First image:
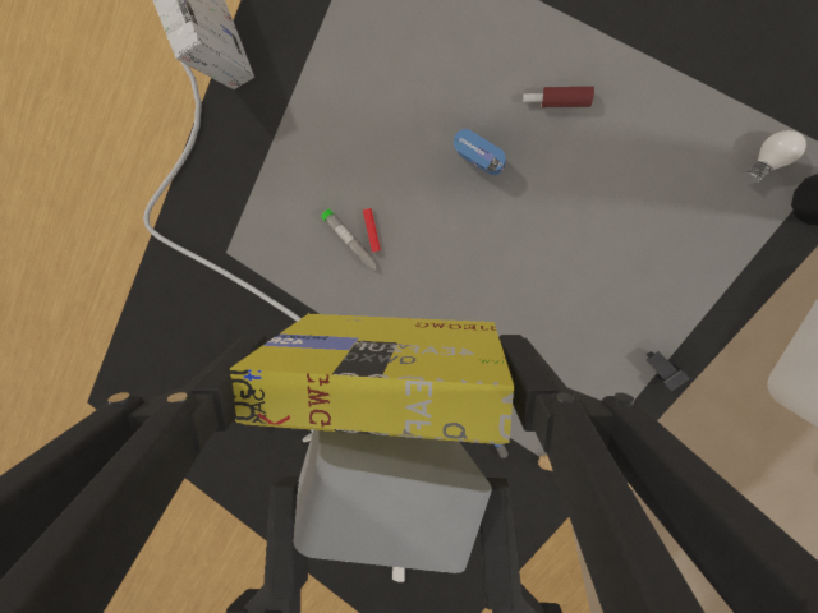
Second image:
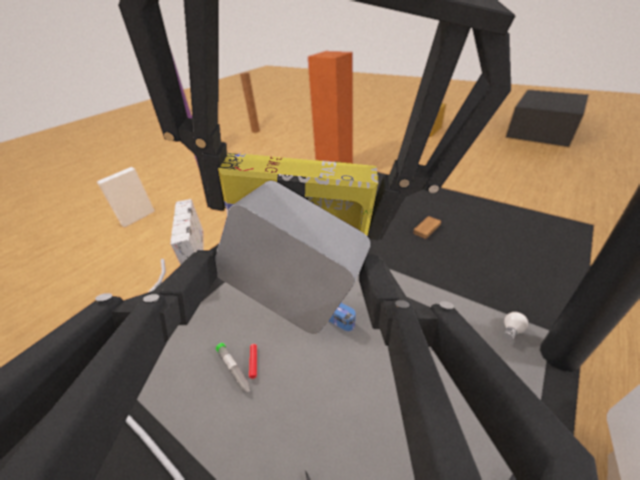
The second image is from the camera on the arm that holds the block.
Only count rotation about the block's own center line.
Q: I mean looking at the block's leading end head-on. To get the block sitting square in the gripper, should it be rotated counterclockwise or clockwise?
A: Clockwise
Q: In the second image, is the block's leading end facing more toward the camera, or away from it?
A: Away
